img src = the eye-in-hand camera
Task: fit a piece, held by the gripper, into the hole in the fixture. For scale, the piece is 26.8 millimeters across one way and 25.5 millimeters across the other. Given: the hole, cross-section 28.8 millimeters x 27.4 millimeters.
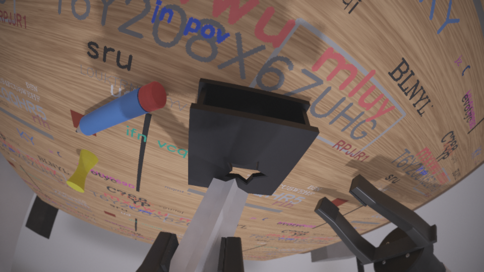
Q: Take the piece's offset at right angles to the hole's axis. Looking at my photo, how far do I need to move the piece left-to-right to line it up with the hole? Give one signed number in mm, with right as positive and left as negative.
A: +9.9 mm
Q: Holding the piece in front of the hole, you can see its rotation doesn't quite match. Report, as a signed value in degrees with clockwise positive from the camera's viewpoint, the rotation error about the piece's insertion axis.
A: -14 degrees
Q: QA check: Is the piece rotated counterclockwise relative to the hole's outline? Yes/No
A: Yes
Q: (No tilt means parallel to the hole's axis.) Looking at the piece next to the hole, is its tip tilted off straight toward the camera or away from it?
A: Its tip is tilted off away from the camera.
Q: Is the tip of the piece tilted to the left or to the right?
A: The tip is tilted to the right.
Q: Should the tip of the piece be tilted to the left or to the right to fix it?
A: The tip should be tilted to the left.
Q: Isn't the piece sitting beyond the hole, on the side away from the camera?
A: Yes
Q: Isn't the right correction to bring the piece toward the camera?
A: Yes
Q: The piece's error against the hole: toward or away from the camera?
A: Away
